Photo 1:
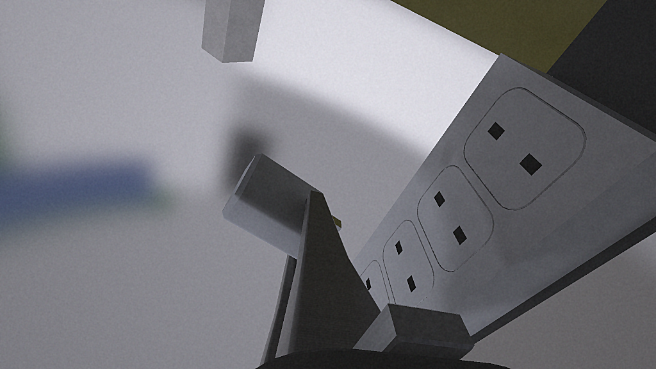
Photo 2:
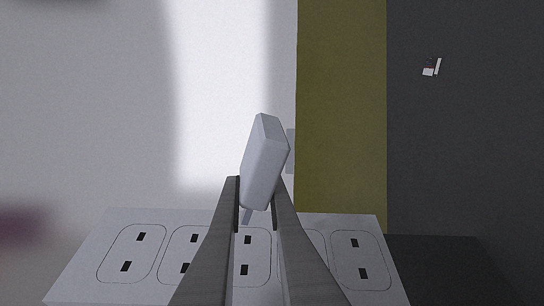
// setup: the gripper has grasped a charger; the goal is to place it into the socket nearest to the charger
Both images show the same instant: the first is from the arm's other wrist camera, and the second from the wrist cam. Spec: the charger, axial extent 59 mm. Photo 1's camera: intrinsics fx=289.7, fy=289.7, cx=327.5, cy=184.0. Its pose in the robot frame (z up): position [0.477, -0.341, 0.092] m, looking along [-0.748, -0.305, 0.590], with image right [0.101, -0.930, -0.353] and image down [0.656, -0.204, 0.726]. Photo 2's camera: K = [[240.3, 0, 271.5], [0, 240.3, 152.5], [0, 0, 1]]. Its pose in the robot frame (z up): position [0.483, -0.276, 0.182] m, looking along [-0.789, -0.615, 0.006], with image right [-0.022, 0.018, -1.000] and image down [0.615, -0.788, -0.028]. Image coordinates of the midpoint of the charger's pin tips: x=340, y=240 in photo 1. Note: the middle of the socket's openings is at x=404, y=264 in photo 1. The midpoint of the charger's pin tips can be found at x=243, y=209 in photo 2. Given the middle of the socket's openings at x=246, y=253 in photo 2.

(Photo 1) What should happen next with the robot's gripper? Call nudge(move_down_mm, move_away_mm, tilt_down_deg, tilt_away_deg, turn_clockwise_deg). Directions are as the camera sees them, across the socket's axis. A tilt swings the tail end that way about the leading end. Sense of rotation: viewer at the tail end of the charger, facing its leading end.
nudge(7.2, -6.8, 20, 6, 6)
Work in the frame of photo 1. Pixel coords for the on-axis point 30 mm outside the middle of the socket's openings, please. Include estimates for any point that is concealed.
x=353, y=257
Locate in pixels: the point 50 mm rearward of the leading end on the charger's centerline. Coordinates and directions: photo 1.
x=256, y=189
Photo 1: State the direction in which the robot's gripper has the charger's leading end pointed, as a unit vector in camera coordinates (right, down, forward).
[0.79, 0.53, 0.30]
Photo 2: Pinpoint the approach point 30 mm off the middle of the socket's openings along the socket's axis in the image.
x=243, y=228
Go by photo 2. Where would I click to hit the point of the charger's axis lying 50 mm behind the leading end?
x=267, y=140
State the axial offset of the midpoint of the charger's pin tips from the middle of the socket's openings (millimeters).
36 mm
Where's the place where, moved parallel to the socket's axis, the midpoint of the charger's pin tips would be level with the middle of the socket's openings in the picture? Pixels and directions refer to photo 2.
x=246, y=241
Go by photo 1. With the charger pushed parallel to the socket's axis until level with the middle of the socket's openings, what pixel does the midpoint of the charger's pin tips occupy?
x=398, y=250
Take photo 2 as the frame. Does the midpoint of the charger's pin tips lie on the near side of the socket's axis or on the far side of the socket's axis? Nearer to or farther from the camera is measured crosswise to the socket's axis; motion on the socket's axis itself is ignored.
far side
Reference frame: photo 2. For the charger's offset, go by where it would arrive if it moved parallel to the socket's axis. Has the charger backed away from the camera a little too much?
Yes
